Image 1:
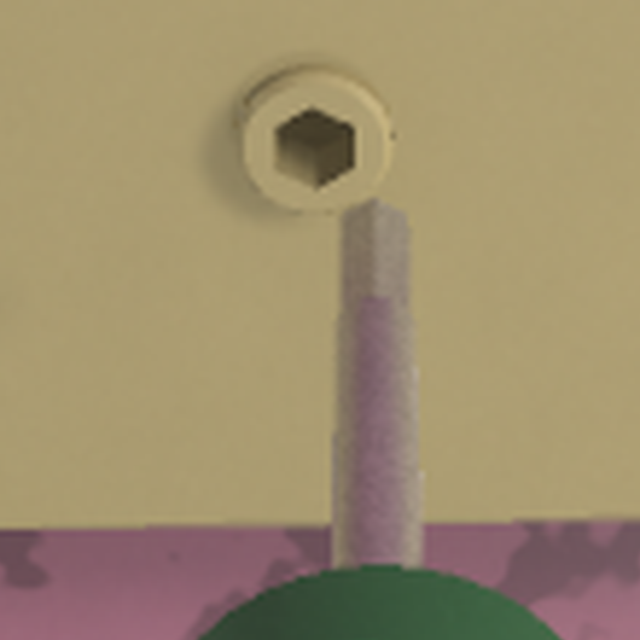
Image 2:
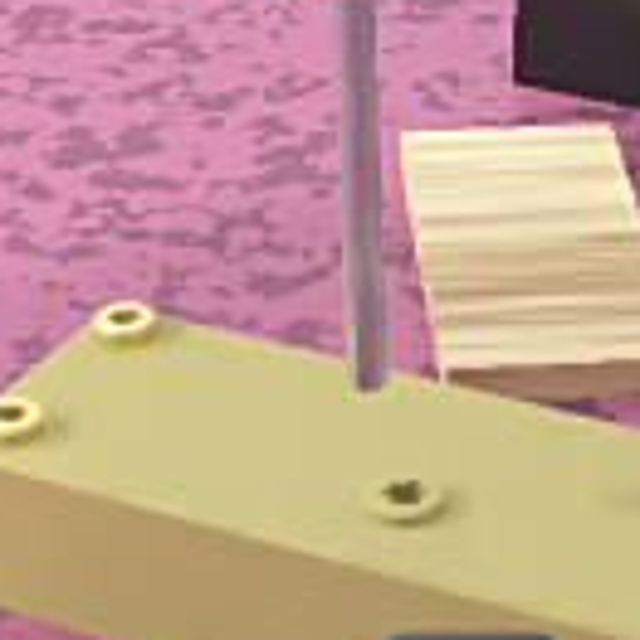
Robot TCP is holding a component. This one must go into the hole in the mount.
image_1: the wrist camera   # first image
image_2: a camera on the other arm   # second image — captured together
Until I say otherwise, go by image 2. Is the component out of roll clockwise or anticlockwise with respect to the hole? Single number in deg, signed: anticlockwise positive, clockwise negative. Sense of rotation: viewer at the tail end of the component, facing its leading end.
-1
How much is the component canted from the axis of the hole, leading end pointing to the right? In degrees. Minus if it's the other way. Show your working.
Leading end at (367, 384)
30 mm back along its center line: (356, 84)
If it were straight, that would be at (363, 81)
The difference has a component of 7.2 px to the left
At about 11.82 px/mm, that's 7.2 / 11.82 = 0.6 mm
Its tail end leans asin(0.6 / 30) = 1° that way, so its leading end points to the right
So: 1
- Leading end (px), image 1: (373, 230)
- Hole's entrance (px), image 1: (314, 148)
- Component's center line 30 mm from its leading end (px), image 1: (377, 565)
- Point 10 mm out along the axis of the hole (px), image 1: (310, 245)
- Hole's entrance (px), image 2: (405, 492)
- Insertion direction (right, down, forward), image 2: [0.05, 0.87, 0.50]
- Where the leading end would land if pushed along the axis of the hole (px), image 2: (369, 493)
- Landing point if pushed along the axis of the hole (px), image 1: (375, 117)
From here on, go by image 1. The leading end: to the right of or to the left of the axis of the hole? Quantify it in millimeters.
Right, 2.9 mm
